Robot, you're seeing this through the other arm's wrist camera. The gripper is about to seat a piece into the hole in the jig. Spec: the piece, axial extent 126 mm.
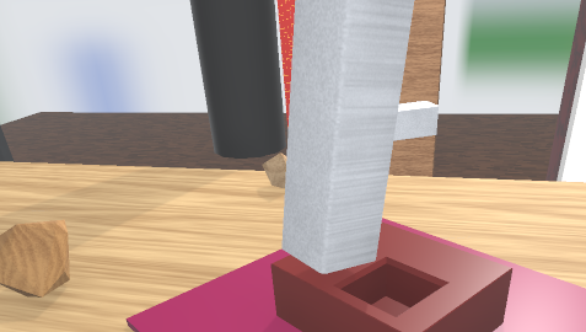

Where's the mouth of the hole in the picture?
(390, 284)
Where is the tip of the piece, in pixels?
(328, 253)
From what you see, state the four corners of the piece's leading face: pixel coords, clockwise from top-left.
(279, 247), (333, 236), (378, 260), (322, 274)
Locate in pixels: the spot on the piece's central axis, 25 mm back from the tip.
(334, 197)
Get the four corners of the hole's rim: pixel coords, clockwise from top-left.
(339, 285), (386, 259), (442, 282), (395, 313)
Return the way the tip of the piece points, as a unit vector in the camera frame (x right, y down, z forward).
[-0.08, 0.89, 0.45]
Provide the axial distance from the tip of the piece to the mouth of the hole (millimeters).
10.9 mm
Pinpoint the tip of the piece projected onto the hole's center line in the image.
(391, 261)
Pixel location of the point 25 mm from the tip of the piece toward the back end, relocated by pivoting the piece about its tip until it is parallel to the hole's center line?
(325, 198)
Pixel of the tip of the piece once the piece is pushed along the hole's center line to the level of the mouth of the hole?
(329, 275)
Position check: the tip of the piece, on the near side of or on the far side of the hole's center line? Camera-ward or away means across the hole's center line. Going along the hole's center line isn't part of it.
Far side
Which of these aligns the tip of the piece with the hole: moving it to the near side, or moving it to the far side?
Near side
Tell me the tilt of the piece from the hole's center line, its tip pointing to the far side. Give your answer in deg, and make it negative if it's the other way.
-5
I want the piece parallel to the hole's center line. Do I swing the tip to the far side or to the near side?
Far side
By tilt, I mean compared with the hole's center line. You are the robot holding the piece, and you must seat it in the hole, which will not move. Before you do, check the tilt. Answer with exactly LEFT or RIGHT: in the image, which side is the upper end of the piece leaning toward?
RIGHT
